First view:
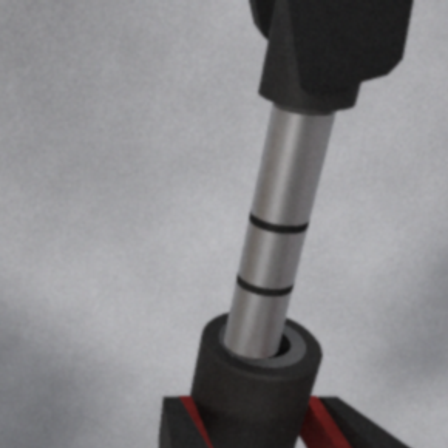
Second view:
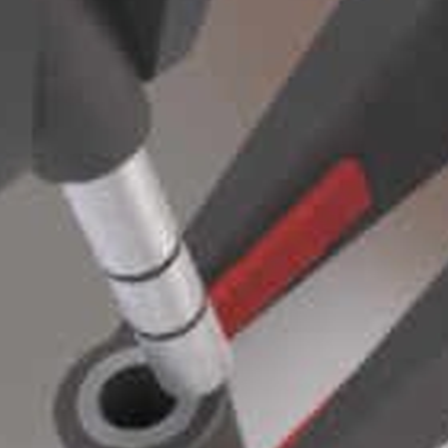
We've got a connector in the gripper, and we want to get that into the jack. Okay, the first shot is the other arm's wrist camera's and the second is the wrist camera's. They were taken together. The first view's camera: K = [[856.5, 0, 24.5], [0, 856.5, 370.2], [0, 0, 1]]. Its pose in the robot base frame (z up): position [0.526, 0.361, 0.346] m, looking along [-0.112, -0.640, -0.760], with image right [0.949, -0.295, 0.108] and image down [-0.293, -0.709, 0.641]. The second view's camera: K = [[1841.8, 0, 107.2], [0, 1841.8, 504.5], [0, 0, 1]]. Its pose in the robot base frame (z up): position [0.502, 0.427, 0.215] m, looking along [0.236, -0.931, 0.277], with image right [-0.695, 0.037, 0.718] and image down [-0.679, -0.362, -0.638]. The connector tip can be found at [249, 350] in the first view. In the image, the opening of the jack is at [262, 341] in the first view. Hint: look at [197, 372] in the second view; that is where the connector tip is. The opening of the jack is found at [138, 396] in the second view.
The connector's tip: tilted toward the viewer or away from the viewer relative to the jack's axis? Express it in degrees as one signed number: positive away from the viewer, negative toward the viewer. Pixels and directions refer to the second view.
1
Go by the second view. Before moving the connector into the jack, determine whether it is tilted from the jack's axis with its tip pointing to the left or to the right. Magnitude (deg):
5° right
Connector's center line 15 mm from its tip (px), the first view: [275, 235]
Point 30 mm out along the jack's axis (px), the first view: [320, 106]
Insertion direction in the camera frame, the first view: [-0.03, 0.79, 0.61]
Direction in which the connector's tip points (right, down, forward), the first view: [-0.05, 0.84, 0.54]
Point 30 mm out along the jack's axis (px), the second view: [51, 145]
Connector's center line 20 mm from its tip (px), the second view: [127, 220]
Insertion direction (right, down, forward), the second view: [0.22, 0.54, 0.81]
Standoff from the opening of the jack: 2 mm
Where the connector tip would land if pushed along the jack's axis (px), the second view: [200, 384]
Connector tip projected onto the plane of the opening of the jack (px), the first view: [246, 362]
